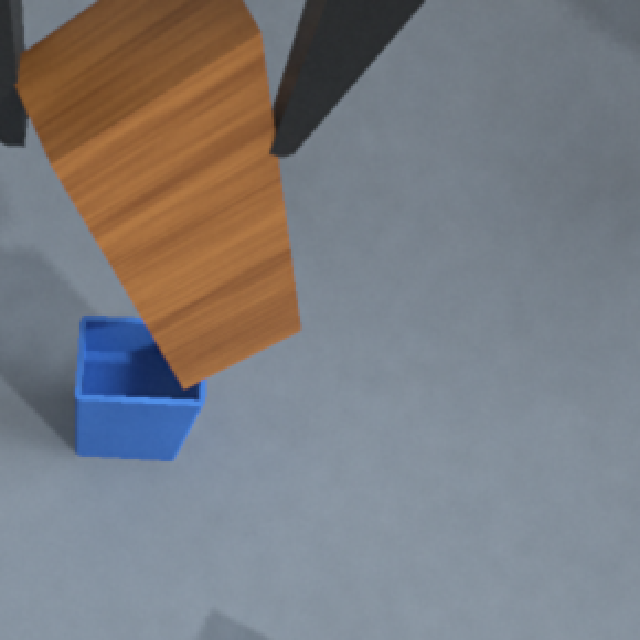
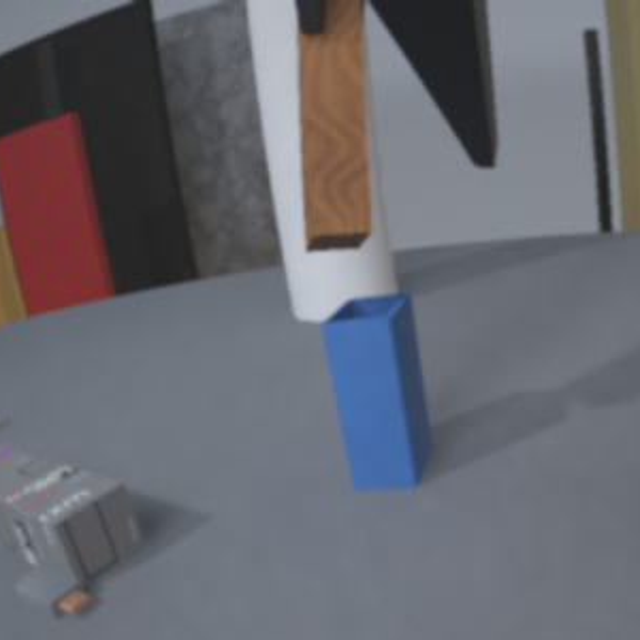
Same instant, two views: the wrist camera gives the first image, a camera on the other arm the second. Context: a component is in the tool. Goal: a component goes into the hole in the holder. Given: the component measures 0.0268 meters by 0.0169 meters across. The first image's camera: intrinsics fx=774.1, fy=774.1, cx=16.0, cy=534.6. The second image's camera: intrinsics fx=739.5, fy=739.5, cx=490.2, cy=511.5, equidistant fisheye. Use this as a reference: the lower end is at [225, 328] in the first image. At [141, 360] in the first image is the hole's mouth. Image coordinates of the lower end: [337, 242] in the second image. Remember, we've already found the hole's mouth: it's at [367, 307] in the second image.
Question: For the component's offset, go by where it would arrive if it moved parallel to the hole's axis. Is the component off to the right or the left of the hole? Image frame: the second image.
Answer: It's off to the left.

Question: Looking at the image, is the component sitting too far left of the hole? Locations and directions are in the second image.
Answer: Yes

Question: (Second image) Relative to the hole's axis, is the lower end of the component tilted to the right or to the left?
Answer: left

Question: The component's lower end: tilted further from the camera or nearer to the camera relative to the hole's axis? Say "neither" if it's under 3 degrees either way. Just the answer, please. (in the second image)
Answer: nearer

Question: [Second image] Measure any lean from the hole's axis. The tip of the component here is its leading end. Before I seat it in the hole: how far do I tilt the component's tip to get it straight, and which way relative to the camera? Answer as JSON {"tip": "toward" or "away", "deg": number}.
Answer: {"tip": "away", "deg": 18}

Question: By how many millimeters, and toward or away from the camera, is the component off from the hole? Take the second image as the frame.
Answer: 15.1 mm toward the camera.

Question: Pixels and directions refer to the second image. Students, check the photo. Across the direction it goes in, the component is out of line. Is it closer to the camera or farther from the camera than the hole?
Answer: Closer

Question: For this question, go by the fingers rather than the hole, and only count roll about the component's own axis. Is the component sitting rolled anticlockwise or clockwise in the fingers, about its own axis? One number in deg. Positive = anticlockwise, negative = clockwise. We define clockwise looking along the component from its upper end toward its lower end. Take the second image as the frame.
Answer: +27

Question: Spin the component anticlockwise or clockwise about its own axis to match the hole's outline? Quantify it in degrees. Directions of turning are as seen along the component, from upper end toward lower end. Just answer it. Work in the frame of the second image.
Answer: clockwise, 25 degrees
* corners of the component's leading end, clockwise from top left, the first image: [155, 326], [268, 266], [301, 330], [184, 389]
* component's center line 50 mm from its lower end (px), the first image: [181, 207]
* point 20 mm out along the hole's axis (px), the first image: [149, 327]
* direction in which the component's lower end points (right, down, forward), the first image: [0.39, 0.15, 0.91]
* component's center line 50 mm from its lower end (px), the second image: [329, 87]
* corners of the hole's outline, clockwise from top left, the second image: [325, 322], [351, 299], [406, 293], [386, 316]
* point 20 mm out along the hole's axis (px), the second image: [358, 247]
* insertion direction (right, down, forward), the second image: [0.10, 0.86, 0.49]
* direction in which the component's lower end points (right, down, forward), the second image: [0.07, 0.98, 0.19]
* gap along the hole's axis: 24.5 mm
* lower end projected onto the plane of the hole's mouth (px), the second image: [350, 321]
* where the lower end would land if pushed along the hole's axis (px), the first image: [207, 368]
